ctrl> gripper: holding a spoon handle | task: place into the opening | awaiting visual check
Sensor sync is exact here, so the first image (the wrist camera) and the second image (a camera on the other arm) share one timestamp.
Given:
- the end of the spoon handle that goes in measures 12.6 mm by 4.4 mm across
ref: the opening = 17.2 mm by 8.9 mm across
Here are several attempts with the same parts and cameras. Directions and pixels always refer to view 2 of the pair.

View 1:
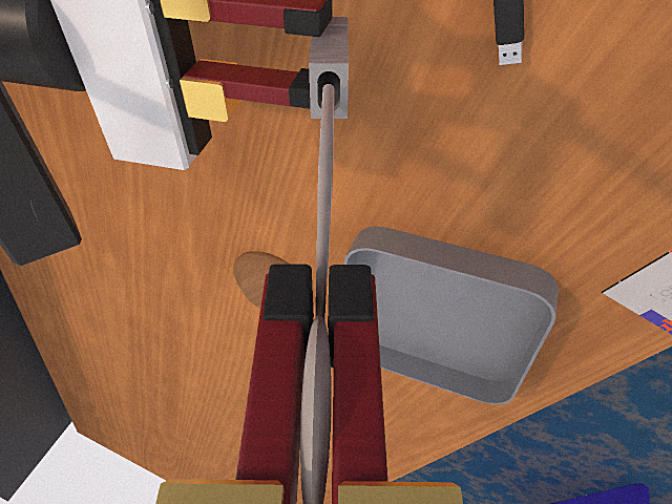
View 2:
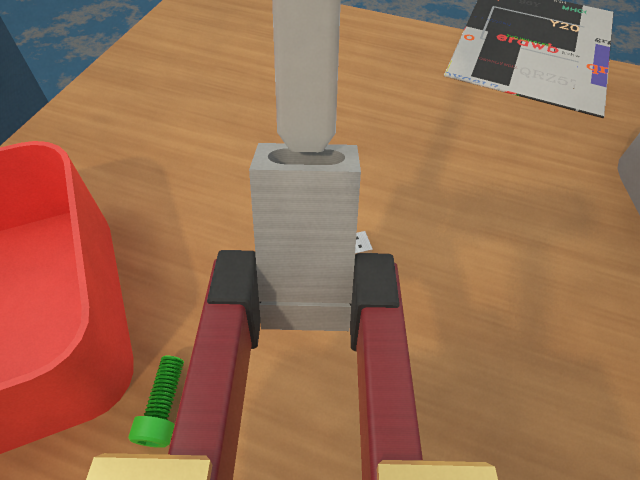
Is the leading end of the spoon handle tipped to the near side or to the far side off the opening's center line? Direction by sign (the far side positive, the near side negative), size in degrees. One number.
0.0
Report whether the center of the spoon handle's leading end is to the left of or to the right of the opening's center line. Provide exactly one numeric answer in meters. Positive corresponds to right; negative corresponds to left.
0.000
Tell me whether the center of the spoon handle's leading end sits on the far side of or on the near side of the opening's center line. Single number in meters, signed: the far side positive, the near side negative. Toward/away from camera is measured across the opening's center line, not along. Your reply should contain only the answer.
0.000
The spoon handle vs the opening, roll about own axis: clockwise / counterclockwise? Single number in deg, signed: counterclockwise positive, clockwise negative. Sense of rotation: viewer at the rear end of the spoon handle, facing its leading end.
0.0
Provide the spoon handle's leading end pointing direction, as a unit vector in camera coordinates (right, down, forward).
[-0.02, 0.84, 0.55]

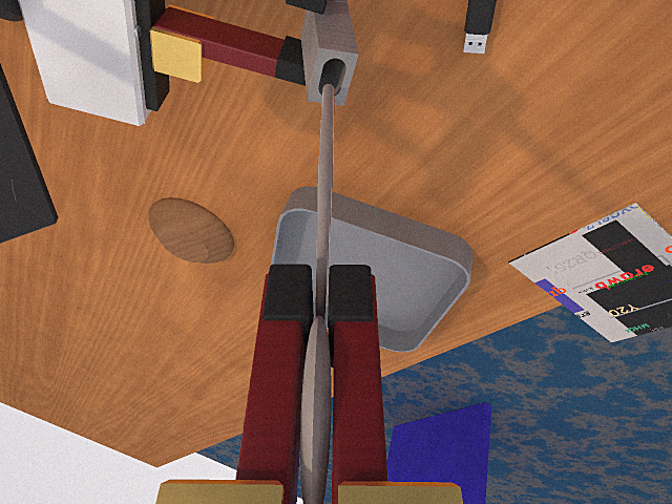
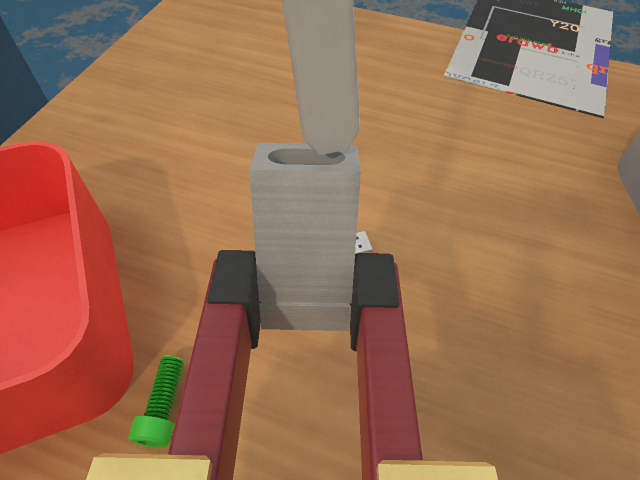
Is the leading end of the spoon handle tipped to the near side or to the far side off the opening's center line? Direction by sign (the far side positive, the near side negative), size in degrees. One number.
8.0
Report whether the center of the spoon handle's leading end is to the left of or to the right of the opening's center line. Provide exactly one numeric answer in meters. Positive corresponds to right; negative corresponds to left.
0.006
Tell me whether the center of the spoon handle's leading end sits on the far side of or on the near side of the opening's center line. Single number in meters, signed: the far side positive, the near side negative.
0.000
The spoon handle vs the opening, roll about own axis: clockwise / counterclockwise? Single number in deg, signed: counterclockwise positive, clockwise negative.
12.4
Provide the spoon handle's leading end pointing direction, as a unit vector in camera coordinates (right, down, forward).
[0.11, 0.75, 0.66]

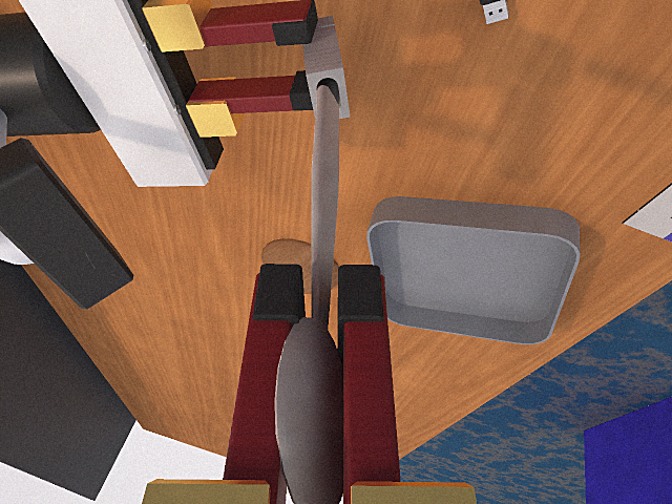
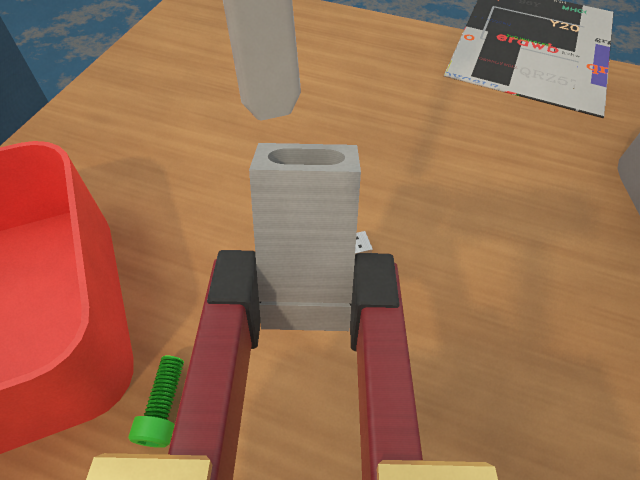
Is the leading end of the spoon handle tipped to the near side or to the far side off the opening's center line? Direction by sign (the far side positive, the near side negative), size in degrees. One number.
5.0
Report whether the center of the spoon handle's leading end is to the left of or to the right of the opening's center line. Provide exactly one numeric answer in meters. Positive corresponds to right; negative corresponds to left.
-0.007
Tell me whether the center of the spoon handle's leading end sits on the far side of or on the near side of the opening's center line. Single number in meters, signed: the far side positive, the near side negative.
0.001
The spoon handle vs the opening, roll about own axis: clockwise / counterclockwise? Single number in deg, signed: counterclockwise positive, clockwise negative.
20.9
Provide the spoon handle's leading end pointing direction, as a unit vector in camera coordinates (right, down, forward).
[0.07, 0.78, 0.62]
